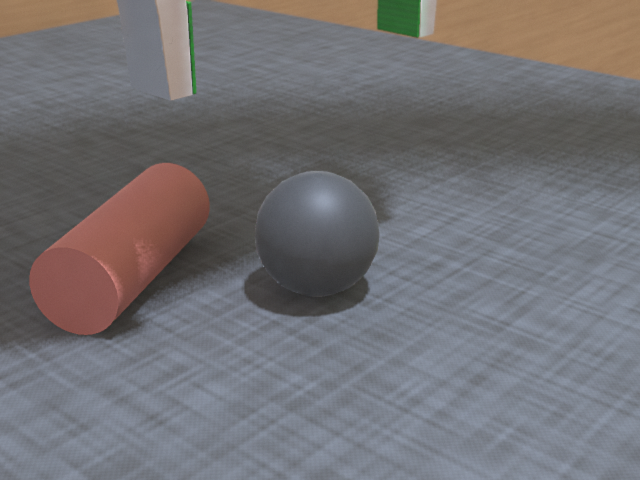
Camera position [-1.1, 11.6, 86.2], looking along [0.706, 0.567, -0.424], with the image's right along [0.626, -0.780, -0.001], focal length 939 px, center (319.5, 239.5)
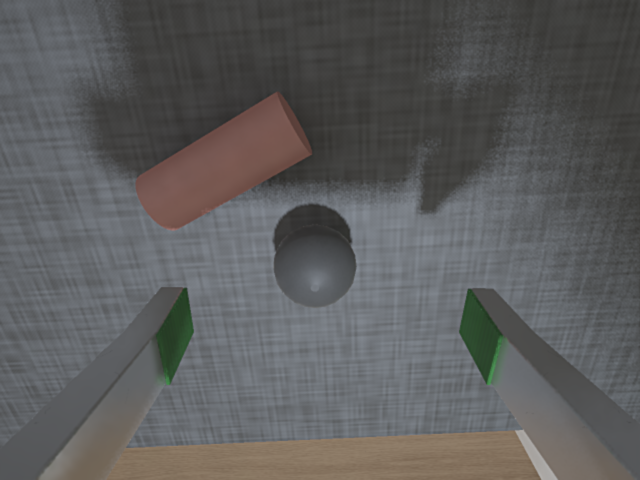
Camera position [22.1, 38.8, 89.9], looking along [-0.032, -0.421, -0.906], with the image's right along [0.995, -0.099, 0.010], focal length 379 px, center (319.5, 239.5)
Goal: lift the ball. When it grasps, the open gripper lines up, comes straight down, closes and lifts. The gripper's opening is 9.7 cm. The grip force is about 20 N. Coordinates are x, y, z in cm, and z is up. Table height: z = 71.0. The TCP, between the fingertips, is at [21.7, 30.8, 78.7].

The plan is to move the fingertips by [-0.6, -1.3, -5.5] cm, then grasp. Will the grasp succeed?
Yes.
